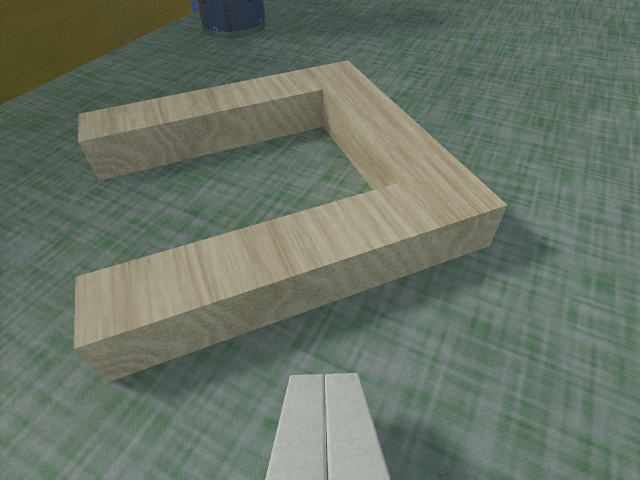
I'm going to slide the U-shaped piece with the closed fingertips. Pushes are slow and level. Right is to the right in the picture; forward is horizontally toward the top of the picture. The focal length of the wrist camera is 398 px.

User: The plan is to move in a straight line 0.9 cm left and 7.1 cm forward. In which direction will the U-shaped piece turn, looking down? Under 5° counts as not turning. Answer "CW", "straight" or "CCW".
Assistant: straight

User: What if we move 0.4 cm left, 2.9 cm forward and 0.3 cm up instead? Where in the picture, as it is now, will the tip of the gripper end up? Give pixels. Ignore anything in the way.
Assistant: (310, 309)
